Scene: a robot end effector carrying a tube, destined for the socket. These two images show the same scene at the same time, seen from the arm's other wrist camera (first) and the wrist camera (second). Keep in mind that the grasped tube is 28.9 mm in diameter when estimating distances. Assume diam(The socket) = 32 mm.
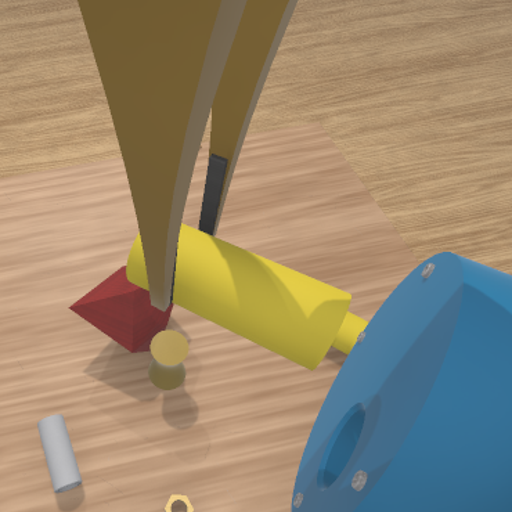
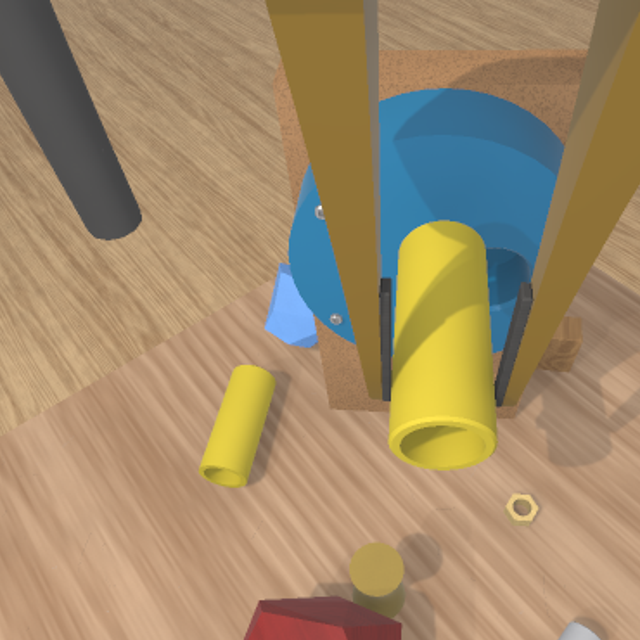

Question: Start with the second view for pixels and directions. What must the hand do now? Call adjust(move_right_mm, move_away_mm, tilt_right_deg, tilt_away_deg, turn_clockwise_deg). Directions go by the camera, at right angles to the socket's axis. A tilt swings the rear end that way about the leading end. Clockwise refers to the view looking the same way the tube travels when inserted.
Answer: adjust(17.0, 35.5, -1, 0, 0)

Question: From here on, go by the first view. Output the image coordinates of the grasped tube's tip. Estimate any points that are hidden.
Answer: [330, 332]

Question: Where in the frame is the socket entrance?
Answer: [340, 445]

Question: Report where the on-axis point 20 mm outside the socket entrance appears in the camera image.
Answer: [287, 416]

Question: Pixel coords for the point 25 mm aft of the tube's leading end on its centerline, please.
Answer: [260, 300]

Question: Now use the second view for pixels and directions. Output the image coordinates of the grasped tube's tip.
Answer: [441, 256]

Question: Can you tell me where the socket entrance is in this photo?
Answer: [489, 281]

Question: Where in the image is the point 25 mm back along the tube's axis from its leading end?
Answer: [441, 312]

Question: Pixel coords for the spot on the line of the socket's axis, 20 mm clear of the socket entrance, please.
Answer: [490, 319]

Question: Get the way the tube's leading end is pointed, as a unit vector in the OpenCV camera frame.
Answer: [0.07, -0.85, 0.52]

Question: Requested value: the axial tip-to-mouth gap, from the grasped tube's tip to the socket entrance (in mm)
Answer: 23

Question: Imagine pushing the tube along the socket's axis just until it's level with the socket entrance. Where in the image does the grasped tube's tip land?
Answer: [442, 211]

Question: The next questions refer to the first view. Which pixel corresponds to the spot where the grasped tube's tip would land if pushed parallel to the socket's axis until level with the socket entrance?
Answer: [400, 366]
